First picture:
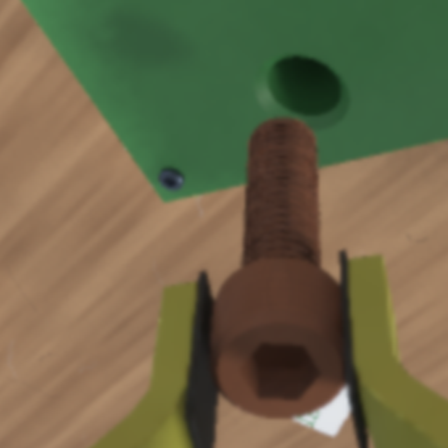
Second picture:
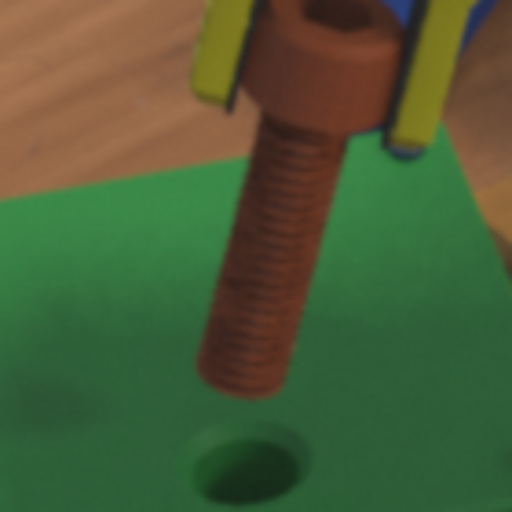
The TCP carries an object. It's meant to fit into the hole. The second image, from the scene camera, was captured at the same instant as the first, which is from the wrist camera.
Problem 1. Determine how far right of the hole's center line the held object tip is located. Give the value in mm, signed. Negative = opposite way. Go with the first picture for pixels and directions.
0.1
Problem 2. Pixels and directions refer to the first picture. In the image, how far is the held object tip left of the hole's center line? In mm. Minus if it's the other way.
-0.1
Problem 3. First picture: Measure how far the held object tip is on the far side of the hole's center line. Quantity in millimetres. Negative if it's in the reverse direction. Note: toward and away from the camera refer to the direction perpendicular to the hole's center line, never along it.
-0.2
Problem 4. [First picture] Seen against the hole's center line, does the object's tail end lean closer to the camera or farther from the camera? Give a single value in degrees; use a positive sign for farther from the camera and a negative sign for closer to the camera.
-14
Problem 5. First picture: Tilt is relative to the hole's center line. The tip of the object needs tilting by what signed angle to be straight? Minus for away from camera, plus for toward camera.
+14°
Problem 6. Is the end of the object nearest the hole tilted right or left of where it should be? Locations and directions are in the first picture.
left
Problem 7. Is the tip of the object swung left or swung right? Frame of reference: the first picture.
It's swung left.
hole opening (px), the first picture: [301, 93]
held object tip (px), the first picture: [282, 145]
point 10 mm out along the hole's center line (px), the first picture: [284, 137]
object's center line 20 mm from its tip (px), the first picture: [281, 232]
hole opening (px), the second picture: [244, 462]
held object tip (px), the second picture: [238, 375]
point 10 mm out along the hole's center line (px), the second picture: [238, 388]
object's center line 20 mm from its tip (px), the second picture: [281, 216]
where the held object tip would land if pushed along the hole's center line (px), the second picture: [245, 461]
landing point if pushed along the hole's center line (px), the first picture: [302, 92]
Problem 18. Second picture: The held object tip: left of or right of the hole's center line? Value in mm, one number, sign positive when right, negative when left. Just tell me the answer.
0.2
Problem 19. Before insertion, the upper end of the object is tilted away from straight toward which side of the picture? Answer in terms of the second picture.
Right
